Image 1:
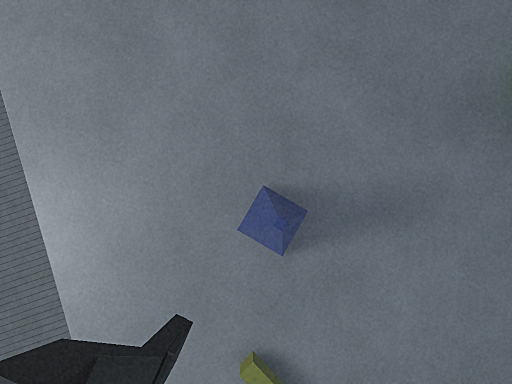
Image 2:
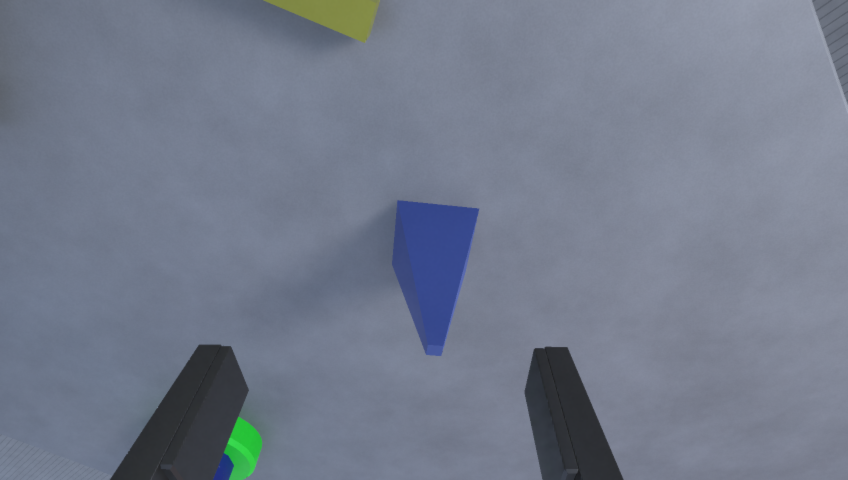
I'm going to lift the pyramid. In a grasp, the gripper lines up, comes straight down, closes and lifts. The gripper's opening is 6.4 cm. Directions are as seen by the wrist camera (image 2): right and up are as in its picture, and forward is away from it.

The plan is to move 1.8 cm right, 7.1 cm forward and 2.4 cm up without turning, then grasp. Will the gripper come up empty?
Yes

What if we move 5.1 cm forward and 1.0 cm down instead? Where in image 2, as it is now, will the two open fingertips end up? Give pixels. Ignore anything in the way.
(305, 350) and (491, 351)

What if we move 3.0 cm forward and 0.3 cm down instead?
(285, 345) and (503, 347)

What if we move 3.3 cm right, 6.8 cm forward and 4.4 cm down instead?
(404, 427) and (571, 429)
